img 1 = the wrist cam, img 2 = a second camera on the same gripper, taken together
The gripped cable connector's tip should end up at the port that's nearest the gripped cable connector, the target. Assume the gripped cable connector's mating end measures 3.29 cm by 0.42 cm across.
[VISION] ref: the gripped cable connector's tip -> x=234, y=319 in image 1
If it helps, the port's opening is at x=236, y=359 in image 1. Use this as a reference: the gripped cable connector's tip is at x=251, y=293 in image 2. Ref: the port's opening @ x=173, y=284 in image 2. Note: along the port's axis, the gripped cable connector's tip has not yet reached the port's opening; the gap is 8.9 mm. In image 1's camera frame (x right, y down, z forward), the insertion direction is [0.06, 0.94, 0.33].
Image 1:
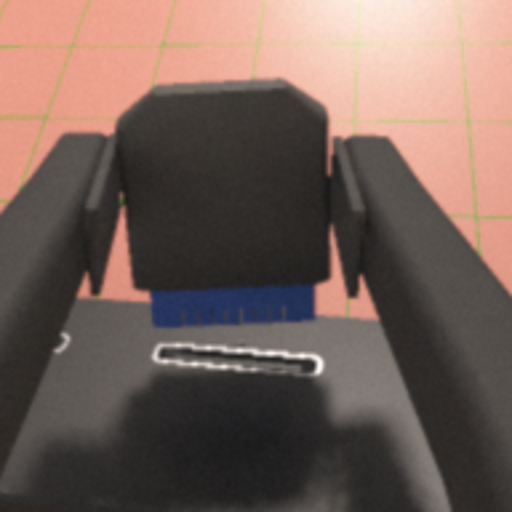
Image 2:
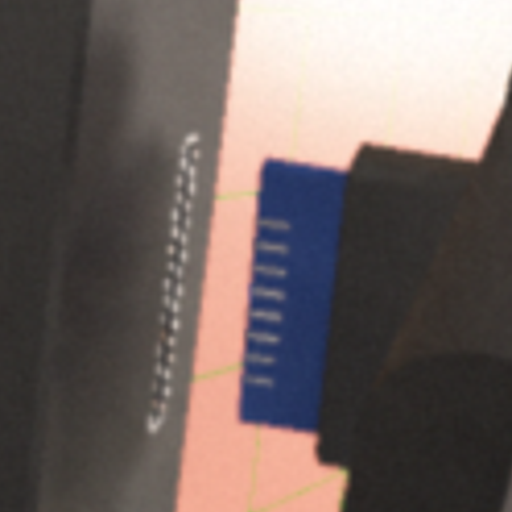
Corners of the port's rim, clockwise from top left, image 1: x=160, y=344, x=319, y=358, x=317, y=374, x=154, y=359
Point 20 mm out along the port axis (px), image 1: x=230, y=274
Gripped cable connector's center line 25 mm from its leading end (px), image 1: x=227, y=209
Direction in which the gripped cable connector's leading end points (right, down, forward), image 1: [0.06, 0.94, 0.33]
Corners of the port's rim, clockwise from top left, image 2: x=185, y=142, x=196, y=138, x=162, y=416, x=150, y=429
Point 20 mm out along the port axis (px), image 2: x=344, y=311
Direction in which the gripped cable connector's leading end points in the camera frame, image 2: [-0.99, -0.16, 0.02]
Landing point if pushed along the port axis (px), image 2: x=176, y=281
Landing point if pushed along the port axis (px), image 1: x=236, y=355

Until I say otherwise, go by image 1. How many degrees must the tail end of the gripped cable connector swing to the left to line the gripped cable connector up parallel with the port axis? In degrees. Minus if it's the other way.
0

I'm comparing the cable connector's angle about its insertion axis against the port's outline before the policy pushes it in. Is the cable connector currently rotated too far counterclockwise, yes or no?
Yes.

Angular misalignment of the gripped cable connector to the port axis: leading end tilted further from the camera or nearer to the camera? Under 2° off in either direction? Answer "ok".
ok

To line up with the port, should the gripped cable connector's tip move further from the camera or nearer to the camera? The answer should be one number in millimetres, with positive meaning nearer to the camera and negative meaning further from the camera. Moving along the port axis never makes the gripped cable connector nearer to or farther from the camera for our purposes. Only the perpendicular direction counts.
1.1
